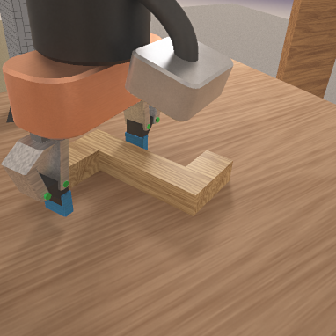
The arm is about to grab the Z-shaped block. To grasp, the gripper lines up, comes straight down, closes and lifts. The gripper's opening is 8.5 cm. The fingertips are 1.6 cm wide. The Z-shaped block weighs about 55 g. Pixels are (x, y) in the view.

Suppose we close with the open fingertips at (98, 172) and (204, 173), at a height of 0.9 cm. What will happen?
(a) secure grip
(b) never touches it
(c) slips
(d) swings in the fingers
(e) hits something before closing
e
